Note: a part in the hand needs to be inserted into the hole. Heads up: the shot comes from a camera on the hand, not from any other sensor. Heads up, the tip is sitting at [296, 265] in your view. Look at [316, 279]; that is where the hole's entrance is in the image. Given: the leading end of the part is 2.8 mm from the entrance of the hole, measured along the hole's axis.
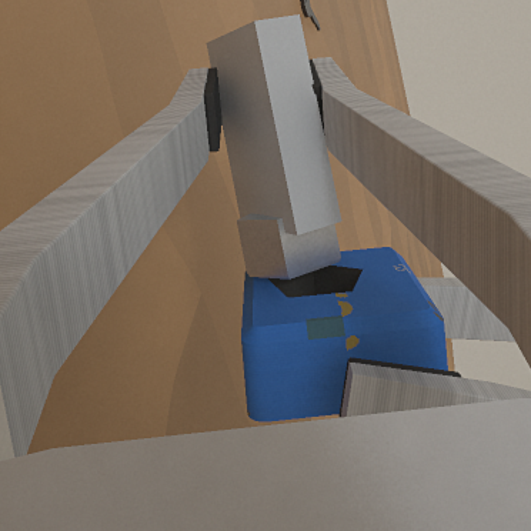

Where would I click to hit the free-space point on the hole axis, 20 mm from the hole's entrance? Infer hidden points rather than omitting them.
[308, 185]
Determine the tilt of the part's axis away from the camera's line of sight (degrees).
76.4
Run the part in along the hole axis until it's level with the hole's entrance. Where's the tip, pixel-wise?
[297, 277]
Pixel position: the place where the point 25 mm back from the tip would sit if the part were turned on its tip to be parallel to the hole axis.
[286, 149]
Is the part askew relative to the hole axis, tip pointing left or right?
Right
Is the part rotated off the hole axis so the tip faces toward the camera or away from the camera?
Toward
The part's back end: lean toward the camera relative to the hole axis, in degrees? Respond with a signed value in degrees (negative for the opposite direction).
-4.4
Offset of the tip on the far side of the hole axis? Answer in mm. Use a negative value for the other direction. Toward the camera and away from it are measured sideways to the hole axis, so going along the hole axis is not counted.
1.8
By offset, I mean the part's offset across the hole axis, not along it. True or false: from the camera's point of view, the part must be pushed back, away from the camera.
False
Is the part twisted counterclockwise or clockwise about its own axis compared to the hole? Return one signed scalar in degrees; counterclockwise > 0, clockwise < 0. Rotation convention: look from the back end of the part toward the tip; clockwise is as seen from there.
25.2
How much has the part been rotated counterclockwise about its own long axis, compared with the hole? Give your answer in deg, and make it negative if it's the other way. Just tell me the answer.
25.2
